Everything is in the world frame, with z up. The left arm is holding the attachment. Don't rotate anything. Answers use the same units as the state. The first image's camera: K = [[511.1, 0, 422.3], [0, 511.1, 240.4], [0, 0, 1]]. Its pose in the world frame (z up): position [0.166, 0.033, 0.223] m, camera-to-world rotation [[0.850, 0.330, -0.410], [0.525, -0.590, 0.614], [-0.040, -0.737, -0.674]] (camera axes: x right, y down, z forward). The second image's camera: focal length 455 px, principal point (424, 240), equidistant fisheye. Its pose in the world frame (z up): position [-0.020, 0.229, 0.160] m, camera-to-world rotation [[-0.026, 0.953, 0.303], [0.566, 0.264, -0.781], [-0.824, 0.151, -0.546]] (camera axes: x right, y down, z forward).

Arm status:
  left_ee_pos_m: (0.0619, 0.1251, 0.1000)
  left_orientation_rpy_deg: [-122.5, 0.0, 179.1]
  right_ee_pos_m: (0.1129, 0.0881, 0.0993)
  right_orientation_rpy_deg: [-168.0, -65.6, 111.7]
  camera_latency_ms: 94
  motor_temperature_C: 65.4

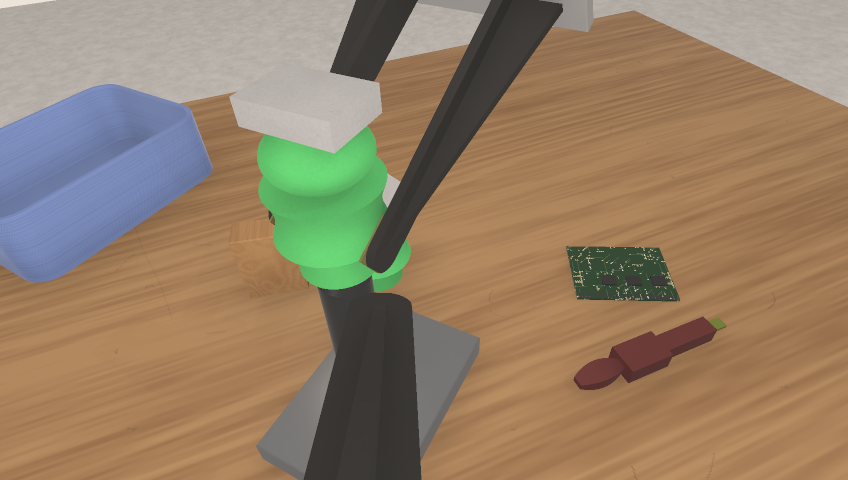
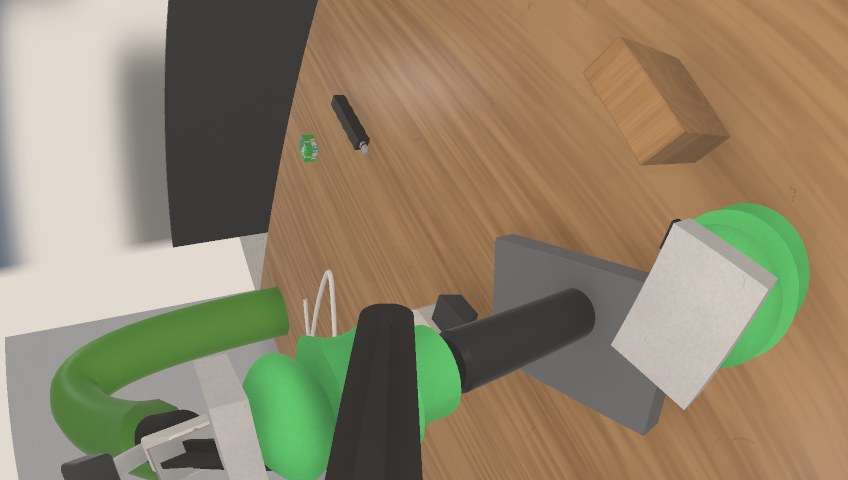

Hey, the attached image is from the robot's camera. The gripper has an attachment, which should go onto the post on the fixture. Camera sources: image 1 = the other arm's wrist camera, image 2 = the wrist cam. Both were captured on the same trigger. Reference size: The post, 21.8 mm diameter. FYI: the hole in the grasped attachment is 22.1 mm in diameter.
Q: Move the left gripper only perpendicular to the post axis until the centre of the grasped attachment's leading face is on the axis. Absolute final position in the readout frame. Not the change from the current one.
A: (0.0618, 0.1252, 0.1000)
